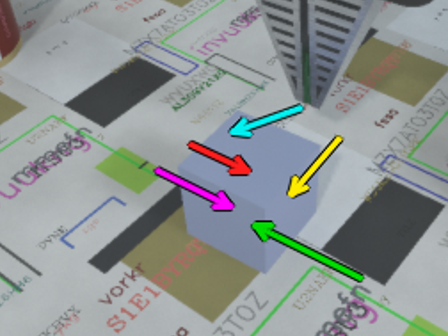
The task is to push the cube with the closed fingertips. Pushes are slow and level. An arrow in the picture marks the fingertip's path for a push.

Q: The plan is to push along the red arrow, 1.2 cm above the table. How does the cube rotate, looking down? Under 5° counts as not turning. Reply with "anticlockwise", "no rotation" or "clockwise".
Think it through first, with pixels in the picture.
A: The push goes from (191, 144) to (247, 170).
In the picture, it goes mostly right.
The center of mass is at (251, 190). Projected to the push's height, it's at (251, 205).
The push's line passes above the center of mass.
Pushing right, above the center of mass, turns it clockwise.
Answer: clockwise
